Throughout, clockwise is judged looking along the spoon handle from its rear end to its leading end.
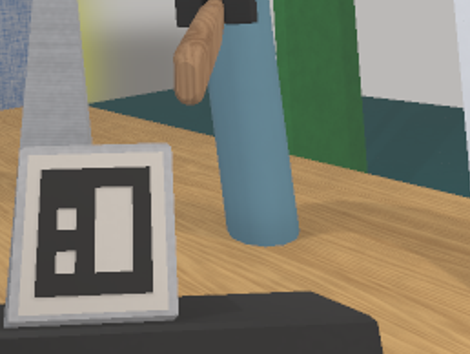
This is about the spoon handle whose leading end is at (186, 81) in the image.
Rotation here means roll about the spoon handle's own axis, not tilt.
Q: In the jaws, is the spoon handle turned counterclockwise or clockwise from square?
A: Counterclockwise

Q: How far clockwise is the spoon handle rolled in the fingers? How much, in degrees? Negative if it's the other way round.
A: -6
